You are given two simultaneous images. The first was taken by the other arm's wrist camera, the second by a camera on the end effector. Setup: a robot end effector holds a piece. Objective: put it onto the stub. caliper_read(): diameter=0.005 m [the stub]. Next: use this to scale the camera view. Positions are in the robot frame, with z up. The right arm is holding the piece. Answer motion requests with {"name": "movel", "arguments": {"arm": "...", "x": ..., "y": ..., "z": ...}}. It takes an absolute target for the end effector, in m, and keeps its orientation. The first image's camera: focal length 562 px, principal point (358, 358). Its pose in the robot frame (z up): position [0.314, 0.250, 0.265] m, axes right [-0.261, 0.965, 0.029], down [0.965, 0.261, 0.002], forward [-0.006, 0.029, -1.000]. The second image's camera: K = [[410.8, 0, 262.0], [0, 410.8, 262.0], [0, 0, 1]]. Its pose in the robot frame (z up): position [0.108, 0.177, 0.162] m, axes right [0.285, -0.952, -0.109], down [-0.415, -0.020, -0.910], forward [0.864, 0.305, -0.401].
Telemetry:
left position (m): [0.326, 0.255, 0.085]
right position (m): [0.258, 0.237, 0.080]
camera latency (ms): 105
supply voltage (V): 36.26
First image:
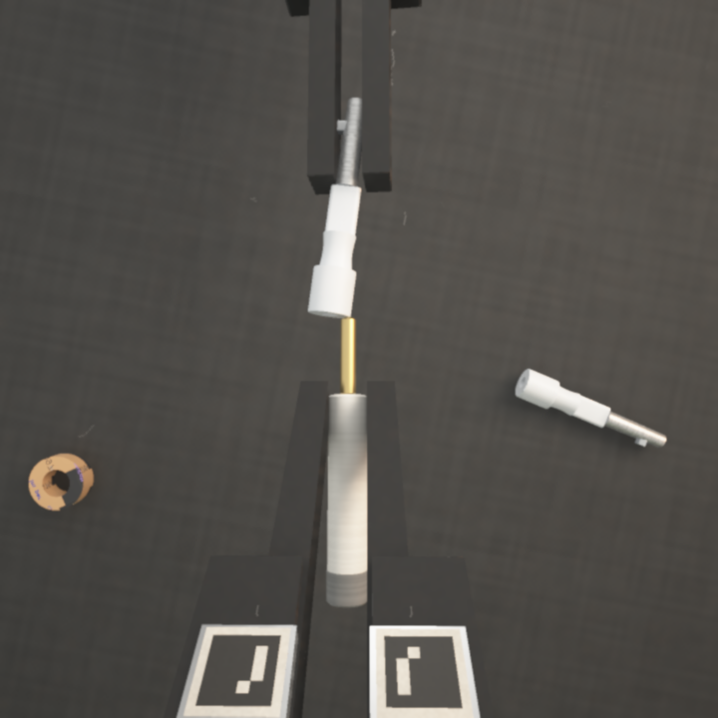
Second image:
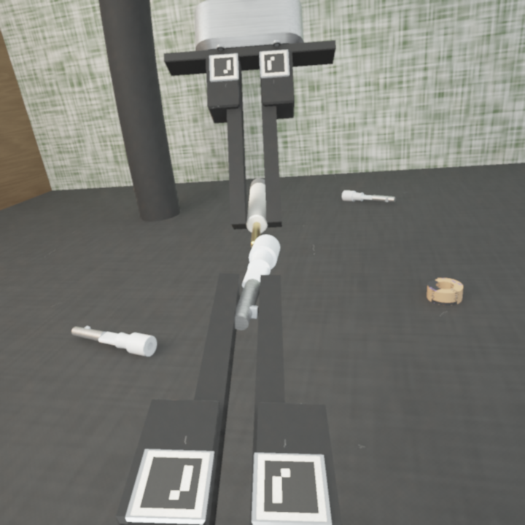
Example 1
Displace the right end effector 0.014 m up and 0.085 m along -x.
{"name": "movel", "arguments": {"arm": "right", "x": 0.173, "y": 0.237, "z": 0.094}}
